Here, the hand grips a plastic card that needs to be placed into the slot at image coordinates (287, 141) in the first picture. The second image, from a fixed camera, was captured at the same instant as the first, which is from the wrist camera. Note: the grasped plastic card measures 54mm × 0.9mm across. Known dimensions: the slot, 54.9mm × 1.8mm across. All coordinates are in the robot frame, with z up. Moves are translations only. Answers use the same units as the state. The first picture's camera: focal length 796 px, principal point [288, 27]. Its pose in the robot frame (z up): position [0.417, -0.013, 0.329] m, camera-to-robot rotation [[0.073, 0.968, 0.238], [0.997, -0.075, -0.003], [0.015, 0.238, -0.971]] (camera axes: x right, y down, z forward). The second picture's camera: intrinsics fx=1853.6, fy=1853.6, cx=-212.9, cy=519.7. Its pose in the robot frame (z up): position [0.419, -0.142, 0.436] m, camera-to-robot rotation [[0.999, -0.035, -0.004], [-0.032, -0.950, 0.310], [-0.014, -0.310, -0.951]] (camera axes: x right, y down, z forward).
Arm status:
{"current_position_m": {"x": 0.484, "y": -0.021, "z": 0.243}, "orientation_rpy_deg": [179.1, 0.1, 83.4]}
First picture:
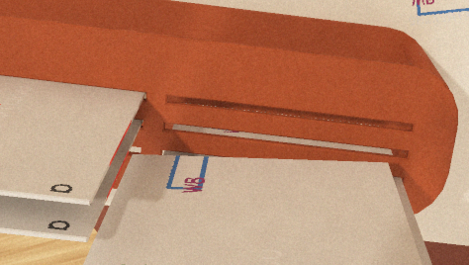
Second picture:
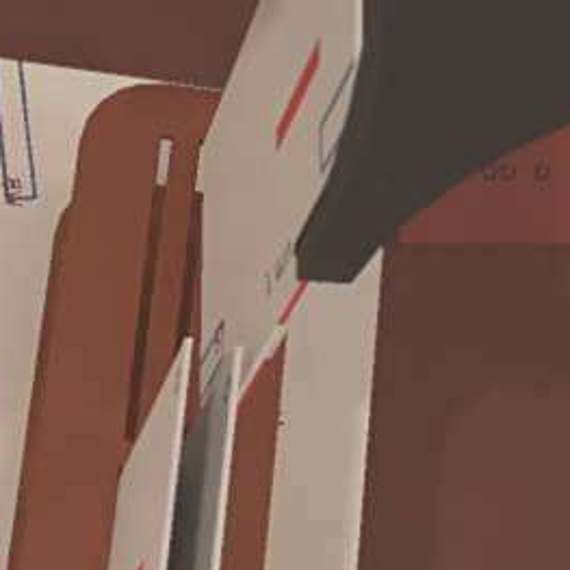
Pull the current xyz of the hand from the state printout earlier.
{"x": 0.484, "y": -0.021, "z": 0.243}

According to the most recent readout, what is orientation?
[179.1, 0.1, 83.4]

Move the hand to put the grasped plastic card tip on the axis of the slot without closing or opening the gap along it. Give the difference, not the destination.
{"x": 0.000, "y": 0.006, "z": 0.000}
